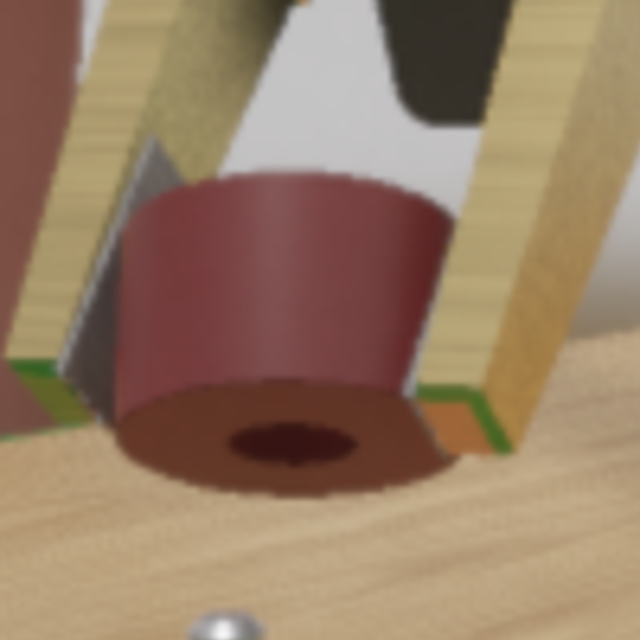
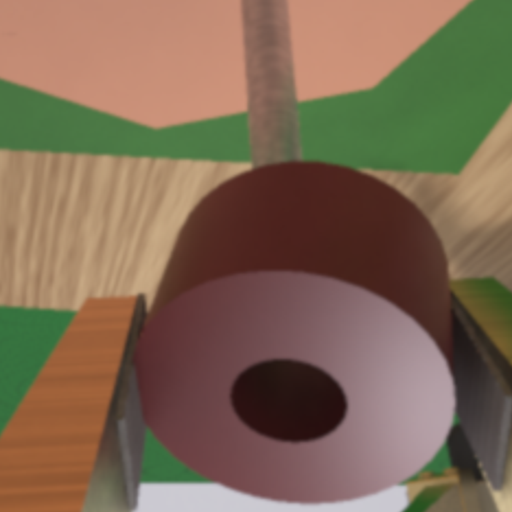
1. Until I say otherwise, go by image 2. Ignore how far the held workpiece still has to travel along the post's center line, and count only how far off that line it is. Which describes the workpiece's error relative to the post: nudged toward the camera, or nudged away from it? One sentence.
It's nudged toward the camera.

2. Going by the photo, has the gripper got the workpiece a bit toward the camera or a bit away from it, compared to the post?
A bit toward the camera, 10 mm.

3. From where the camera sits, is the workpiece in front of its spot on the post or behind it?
in front

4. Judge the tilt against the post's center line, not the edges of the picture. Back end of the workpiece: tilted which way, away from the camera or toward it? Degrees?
Toward the camera, 28.1°

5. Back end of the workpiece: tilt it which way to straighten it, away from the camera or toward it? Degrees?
Away from the camera, 28.1°

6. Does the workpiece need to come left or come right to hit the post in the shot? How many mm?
Left, 3 mm

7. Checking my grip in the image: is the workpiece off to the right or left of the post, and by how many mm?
Right, 3 mm

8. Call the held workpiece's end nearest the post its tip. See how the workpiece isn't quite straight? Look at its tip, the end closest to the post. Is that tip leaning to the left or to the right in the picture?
Right

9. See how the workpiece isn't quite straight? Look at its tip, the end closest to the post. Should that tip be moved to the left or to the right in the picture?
Left

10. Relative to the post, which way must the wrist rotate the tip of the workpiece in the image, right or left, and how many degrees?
Left, 9.1 degrees
